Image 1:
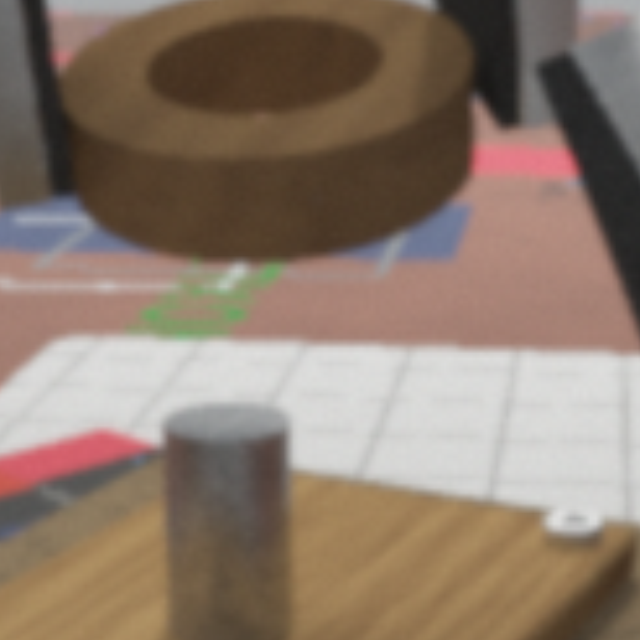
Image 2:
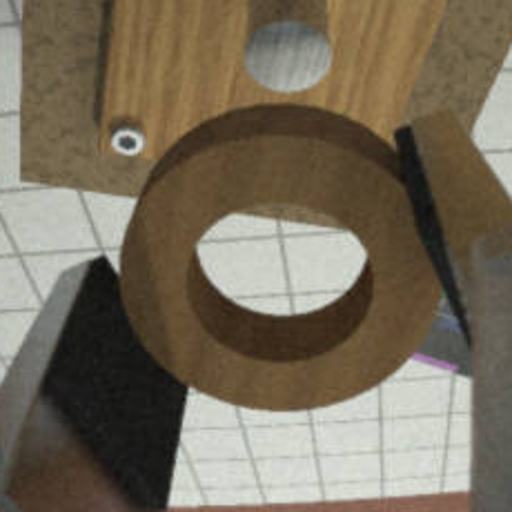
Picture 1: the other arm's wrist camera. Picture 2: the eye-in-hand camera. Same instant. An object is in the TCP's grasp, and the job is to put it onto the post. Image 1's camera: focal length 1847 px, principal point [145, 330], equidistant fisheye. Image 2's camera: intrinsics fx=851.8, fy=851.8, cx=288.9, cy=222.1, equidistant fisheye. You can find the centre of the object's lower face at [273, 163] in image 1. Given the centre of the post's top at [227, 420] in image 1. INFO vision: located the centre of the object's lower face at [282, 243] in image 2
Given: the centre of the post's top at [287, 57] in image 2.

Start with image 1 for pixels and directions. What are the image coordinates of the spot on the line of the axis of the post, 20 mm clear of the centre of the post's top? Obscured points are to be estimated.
[222, 206]

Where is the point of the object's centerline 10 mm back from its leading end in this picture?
[265, 69]

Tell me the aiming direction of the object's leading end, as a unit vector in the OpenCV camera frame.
[0.11, 0.84, 0.53]

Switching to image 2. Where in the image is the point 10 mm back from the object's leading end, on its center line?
[279, 284]

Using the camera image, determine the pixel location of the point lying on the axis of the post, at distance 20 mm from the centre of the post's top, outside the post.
[288, 154]

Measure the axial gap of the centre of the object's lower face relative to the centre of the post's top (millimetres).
21.7

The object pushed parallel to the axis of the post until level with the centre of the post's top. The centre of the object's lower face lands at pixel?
[282, 134]

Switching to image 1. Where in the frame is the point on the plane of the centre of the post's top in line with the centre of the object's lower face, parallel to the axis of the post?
[276, 380]

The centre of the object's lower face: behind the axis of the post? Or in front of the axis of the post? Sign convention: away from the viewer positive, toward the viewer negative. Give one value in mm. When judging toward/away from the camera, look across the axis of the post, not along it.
12.9

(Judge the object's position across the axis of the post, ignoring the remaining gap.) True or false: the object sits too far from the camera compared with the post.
True

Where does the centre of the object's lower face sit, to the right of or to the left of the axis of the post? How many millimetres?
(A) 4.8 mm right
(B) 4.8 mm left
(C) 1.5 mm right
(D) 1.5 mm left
A

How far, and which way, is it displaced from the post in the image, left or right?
4.8 mm right

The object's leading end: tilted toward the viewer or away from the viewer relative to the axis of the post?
Away

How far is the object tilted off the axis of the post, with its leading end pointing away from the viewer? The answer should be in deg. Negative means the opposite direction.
18

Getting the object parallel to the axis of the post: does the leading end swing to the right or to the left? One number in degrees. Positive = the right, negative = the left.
-4

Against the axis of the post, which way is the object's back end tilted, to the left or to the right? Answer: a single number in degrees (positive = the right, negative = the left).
-4
